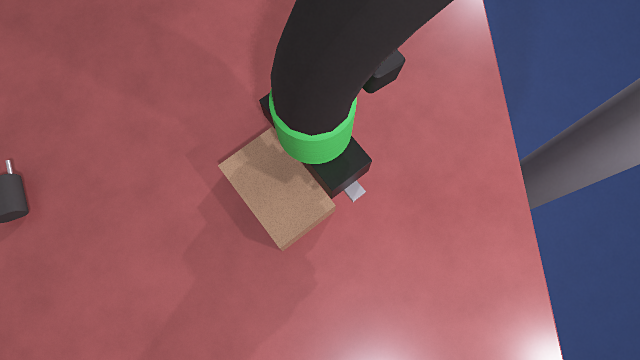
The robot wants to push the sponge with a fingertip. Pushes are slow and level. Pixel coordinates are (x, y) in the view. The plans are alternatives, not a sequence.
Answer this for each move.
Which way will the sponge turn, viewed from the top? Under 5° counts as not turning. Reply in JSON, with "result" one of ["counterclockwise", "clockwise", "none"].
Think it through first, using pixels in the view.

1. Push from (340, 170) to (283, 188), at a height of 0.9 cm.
Center of mass: (277, 188)
The line of the push goes through the center of mass.
That leaves almost no lever to turn it.
Answer: {"result": "none"}

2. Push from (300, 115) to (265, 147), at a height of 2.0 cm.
Center of mass: (277, 188)
Looking along the push, its line passes 3.9 cm right of the center of mass.
Pushing on the right turns it counterclockwise.
Answer: {"result": "counterclockwise"}

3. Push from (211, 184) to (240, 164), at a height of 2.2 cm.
Center of mass: (277, 188)
Looking along the push, its line passes 4.0 cm left of the center of mass.
Pushing on the left turns it clockwise.
Answer: {"result": "clockwise"}
